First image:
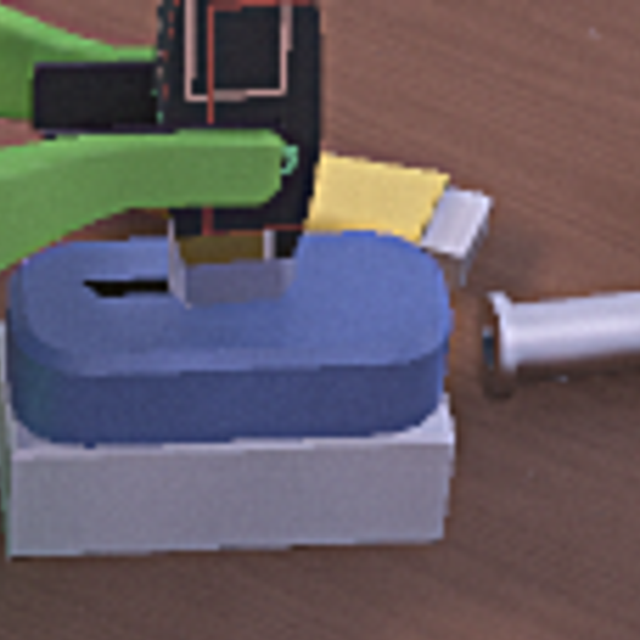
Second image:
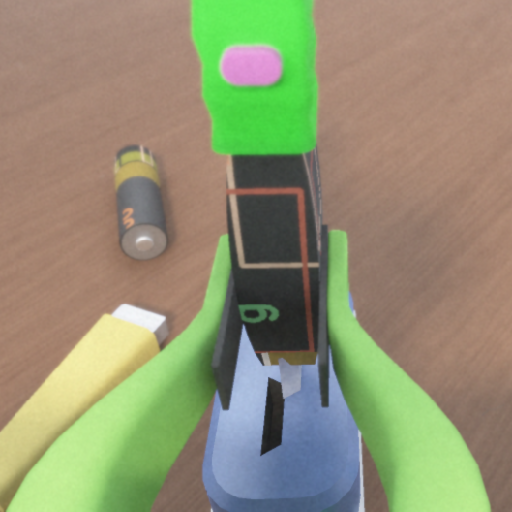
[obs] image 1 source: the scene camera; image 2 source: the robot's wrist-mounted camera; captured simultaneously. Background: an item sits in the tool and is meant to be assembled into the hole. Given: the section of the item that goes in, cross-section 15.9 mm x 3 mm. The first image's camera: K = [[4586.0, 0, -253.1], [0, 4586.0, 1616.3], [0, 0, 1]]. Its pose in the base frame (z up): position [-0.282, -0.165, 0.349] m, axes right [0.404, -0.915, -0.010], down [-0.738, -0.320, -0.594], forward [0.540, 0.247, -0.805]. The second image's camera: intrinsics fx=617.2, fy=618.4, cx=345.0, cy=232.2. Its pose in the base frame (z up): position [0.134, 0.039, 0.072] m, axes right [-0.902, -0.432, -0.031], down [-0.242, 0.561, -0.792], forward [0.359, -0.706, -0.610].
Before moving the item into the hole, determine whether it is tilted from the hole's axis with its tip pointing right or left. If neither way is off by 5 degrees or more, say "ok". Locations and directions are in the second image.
ok

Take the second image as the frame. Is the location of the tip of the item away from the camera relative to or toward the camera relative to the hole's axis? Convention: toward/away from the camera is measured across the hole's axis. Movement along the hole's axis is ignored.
away

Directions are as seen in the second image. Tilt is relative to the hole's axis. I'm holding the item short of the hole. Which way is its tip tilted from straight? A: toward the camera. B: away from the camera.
B

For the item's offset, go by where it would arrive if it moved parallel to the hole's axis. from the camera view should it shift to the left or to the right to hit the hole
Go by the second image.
to the left

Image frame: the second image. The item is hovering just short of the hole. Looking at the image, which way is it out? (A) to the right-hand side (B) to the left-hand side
A

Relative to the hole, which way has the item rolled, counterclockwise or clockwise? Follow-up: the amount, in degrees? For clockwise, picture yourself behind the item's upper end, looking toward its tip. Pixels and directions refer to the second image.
0 degrees
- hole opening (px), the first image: (146, 287)
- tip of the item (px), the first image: (232, 295)
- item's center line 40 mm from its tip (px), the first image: (240, 24)
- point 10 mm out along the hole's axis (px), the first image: (151, 220)
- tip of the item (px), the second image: (294, 363)
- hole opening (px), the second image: (274, 413)
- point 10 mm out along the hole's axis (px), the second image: (267, 376)
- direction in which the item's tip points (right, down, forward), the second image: [0.01, 0.76, 0.65]
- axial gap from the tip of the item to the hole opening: 0.5 mm
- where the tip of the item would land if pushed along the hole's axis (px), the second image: (294, 365)
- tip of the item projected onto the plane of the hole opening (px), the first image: (232, 299)

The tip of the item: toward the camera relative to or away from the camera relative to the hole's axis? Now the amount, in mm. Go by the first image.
toward, 1.4 mm
